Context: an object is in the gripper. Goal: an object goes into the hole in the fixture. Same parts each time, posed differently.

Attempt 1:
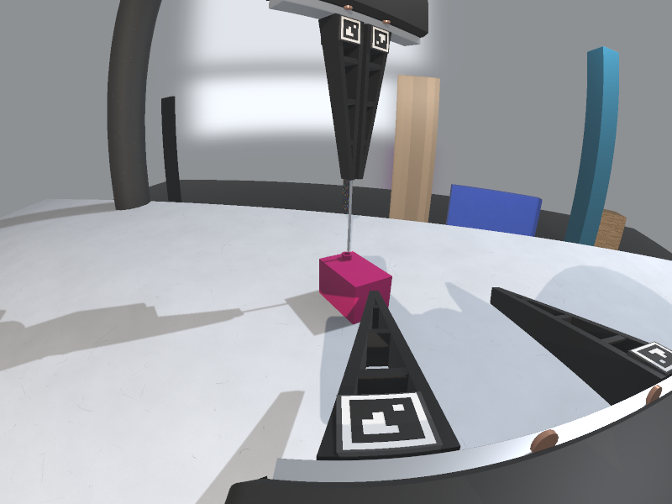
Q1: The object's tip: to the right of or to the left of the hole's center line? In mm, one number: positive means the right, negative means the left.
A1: 1
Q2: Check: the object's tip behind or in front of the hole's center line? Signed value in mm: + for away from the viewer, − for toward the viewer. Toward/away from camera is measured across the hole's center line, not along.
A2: 1
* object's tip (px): (348, 252)
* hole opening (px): (347, 253)
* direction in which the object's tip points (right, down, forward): [-0.03, 0.92, 0.40]

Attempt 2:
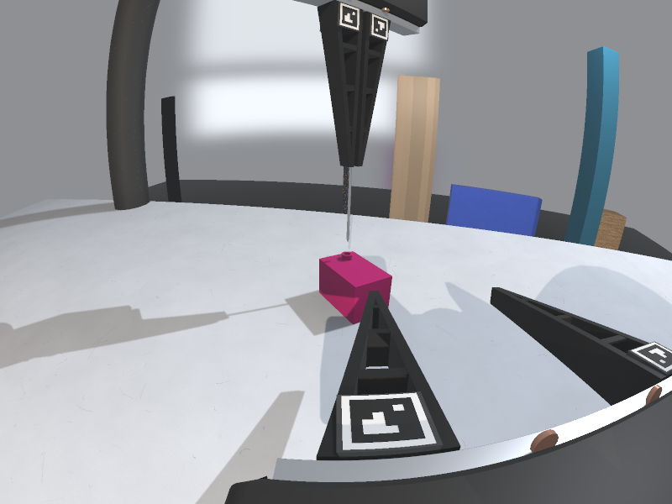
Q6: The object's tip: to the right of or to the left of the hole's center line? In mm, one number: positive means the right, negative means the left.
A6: 0
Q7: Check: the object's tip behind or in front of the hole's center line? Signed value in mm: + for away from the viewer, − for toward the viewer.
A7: 0
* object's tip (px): (347, 242)
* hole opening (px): (347, 253)
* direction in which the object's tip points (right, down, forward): [-0.03, 0.92, 0.40]

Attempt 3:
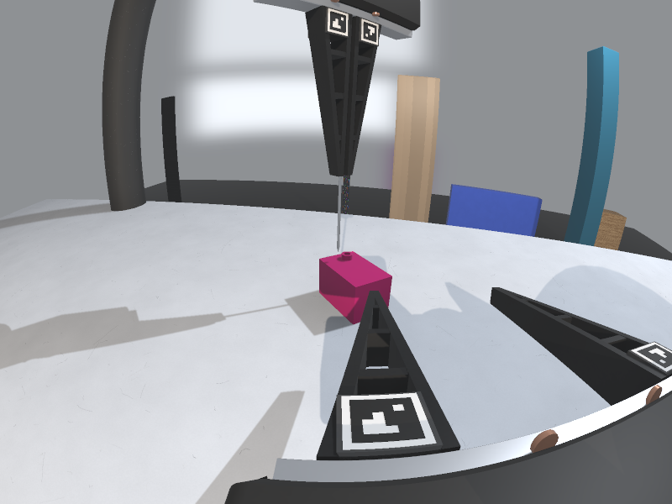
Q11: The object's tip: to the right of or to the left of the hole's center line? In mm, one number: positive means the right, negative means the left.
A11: -6
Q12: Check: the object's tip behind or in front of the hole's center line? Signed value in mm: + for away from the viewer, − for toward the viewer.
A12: -4
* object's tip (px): (338, 251)
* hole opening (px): (347, 253)
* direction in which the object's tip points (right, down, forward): [-0.02, 0.92, 0.40]

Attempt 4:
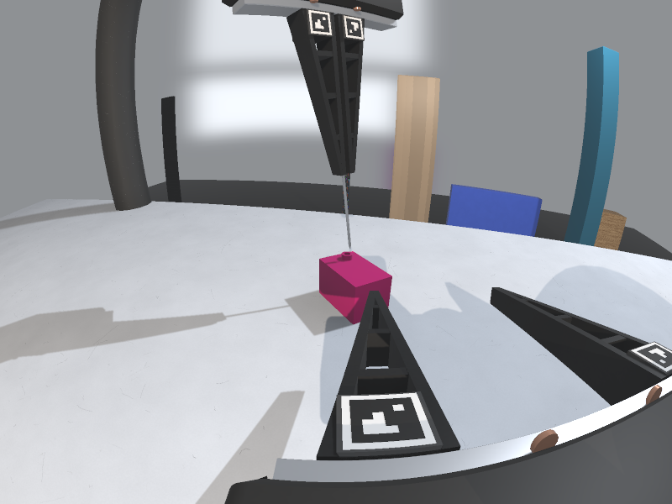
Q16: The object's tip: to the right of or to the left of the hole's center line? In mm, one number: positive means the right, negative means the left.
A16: 2
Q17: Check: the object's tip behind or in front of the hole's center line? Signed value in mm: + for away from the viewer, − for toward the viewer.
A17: -2
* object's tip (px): (350, 249)
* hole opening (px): (347, 253)
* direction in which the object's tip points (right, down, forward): [0.10, 0.90, 0.42]

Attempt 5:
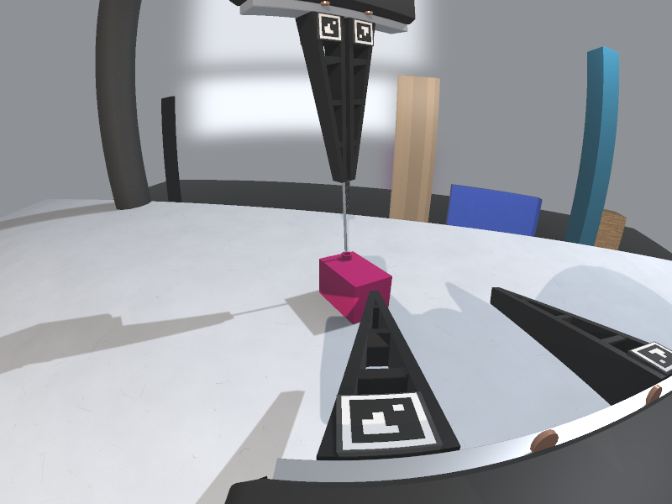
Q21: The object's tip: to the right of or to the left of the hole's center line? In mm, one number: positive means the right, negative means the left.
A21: -1
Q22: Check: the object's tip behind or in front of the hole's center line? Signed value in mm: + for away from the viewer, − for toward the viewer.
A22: 1
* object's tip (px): (346, 252)
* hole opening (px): (347, 253)
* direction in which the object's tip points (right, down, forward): [0.04, 0.88, 0.47]

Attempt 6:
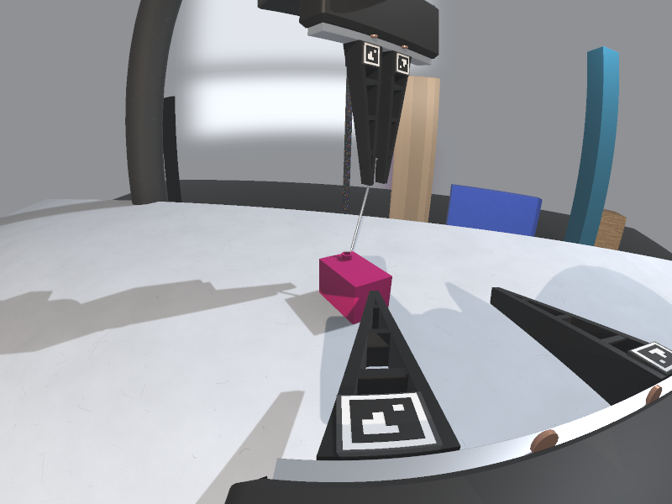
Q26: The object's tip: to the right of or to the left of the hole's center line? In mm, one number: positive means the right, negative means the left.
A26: 3
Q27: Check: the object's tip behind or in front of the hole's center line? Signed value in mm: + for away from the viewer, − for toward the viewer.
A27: 2
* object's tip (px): (350, 252)
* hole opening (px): (347, 253)
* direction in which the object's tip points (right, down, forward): [-0.27, 0.96, -0.11]

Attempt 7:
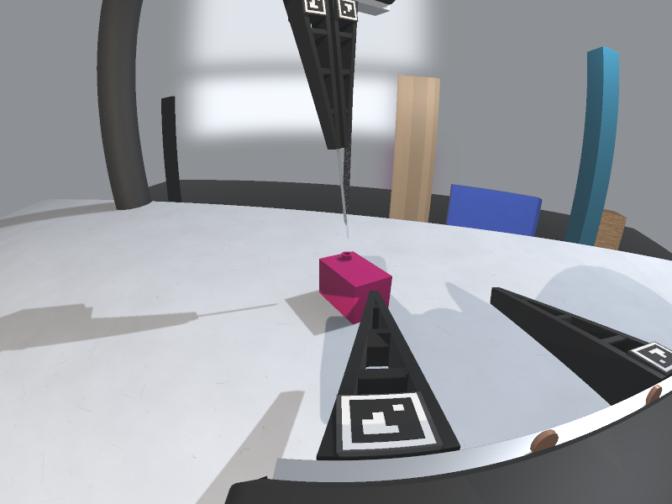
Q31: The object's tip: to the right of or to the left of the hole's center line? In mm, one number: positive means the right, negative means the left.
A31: -2
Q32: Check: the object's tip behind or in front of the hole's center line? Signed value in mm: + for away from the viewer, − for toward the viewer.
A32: 2
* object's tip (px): (345, 225)
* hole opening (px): (347, 253)
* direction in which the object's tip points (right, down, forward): [0.10, 0.91, 0.40]

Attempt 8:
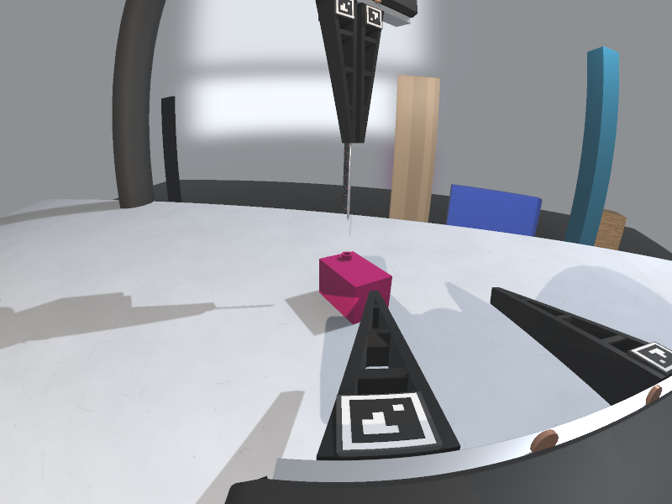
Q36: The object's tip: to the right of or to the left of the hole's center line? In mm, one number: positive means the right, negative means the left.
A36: 0
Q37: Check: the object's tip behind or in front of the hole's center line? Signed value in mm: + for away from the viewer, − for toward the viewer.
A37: 2
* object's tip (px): (347, 220)
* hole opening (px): (347, 253)
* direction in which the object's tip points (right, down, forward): [-0.04, 0.98, 0.19]
